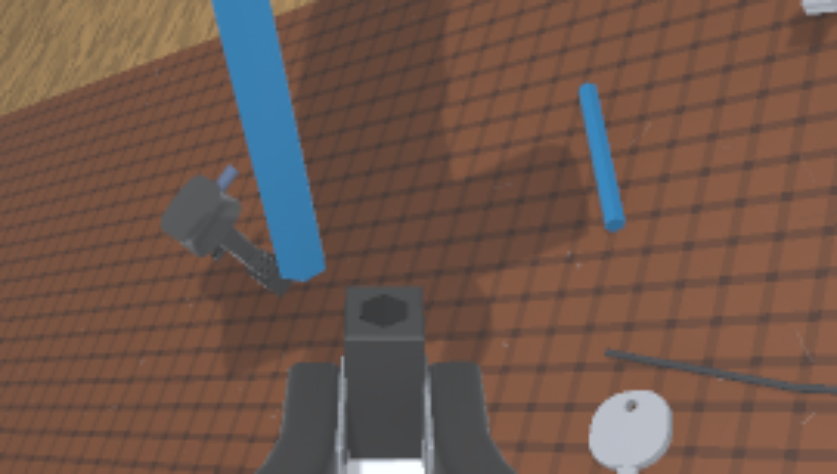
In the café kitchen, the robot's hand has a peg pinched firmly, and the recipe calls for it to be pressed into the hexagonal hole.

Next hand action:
Tilt the peg's back end 7.0° right, pivoting on its tip. Turn it 7.2° clockwise, as seen from its back end. Move the peg 11.0 mm right and 5.3 mm closer to the camera. Then push it straight in.
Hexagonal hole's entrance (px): (384, 310)
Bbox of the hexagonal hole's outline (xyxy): [360, 295, 407, 326]
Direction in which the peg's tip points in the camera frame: [0.13, 0.69, 0.71]
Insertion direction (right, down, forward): [0.01, 0.72, 0.69]
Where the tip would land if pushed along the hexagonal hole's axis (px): (304, 290)
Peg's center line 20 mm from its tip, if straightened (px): (293, 136)
